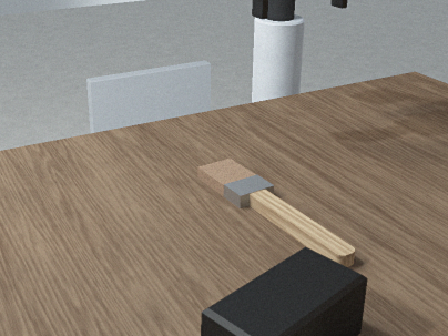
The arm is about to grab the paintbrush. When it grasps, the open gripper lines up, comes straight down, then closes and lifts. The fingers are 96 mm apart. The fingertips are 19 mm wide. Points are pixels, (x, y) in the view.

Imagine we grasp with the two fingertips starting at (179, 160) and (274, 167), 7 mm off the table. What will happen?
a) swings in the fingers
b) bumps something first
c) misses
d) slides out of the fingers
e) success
d
